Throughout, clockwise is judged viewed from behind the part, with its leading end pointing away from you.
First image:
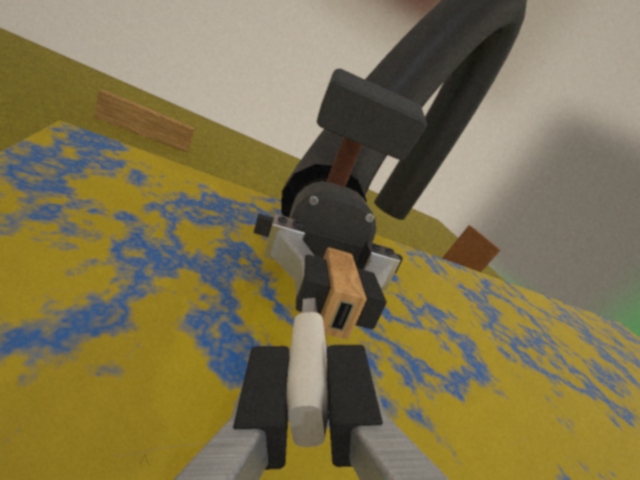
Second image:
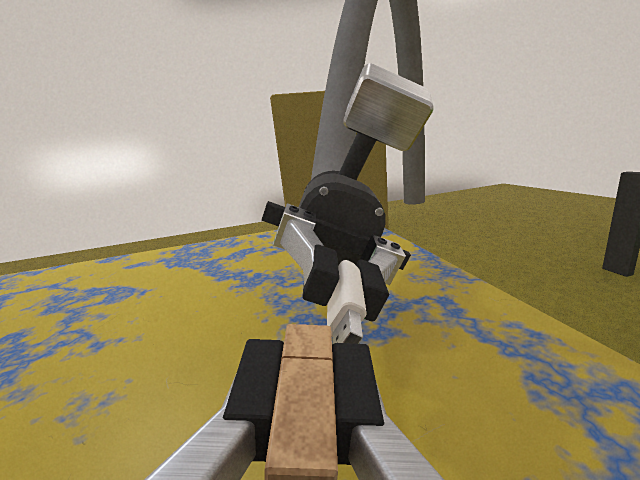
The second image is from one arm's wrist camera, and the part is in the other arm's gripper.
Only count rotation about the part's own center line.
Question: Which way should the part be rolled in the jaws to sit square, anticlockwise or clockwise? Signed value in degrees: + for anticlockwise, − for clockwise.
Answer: -6
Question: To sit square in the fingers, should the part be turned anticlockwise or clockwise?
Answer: Clockwise
